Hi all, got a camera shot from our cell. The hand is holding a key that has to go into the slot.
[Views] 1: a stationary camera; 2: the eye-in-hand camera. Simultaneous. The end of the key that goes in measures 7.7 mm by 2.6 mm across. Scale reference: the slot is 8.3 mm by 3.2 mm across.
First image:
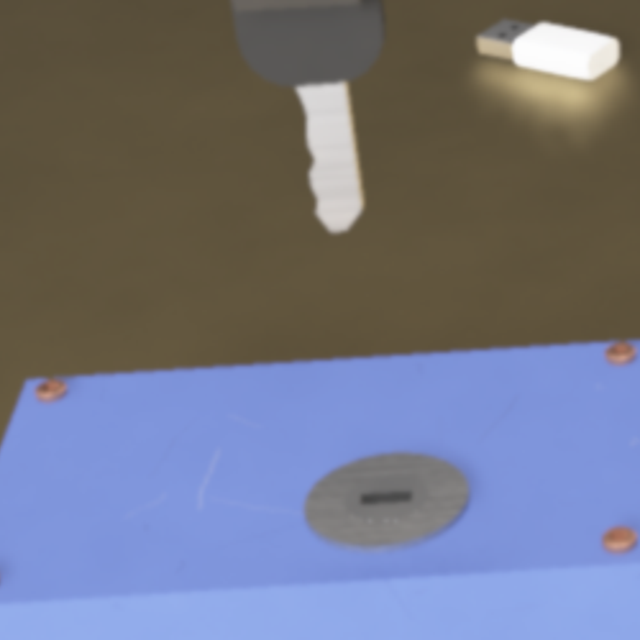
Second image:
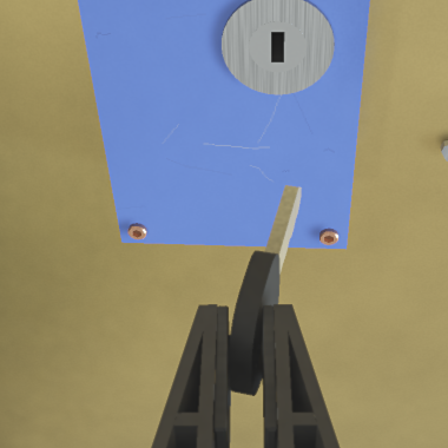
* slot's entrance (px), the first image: (386, 497)
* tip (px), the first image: (339, 228)
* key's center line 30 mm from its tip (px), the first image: (311, 30)
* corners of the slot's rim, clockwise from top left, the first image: (361, 494), (412, 490), (411, 501), (360, 505)
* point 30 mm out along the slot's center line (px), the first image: (361, 338)
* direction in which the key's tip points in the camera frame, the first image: [0.08, 0.92, 0.39]
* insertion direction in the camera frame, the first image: [0.06, 0.84, 0.54]
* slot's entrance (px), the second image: (277, 47)
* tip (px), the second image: (294, 190)
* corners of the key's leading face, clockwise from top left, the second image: (288, 185), (301, 187), (301, 196), (287, 194)
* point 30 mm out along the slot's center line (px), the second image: (272, 122)
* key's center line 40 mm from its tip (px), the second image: (245, 357)
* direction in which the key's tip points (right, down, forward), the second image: [0.24, -0.69, 0.68]
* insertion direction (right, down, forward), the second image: [0.07, -0.70, 0.71]
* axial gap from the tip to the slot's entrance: 52 mm
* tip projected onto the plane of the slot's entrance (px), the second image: (298, 46)
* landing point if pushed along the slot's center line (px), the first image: (385, 515)

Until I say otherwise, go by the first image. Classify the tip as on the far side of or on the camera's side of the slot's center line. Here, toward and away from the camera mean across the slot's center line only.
camera's side

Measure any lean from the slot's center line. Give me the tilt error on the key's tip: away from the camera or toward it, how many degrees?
Toward the camera, 10°

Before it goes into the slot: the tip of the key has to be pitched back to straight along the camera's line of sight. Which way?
Away from the lens

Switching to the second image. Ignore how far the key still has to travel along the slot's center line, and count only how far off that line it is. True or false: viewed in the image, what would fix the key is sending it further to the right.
False

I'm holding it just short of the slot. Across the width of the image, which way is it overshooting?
To the right.
